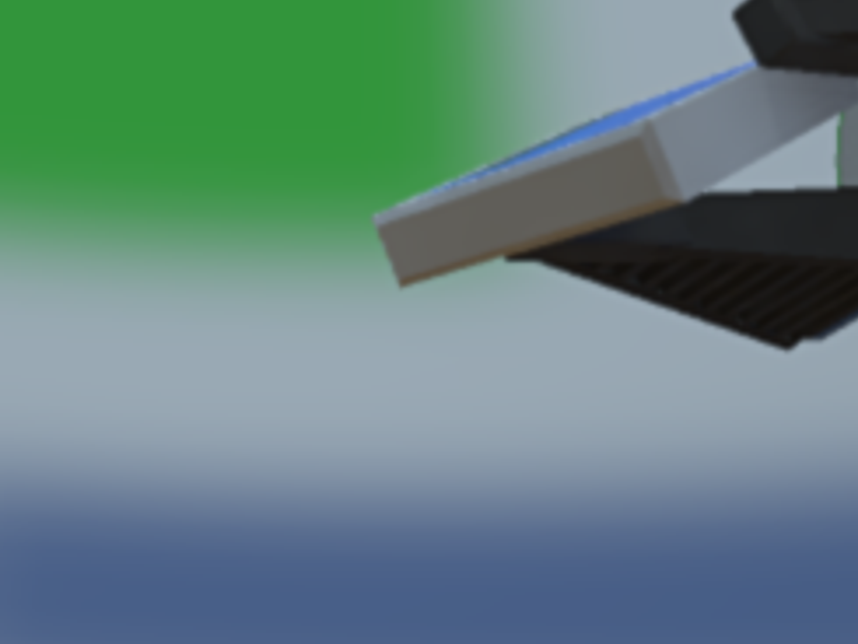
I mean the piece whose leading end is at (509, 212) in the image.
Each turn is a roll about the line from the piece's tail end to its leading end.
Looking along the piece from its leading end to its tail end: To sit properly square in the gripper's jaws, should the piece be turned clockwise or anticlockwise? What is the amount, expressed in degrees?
Anticlockwise, 16°
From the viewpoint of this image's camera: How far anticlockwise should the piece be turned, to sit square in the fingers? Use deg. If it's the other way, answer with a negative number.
16
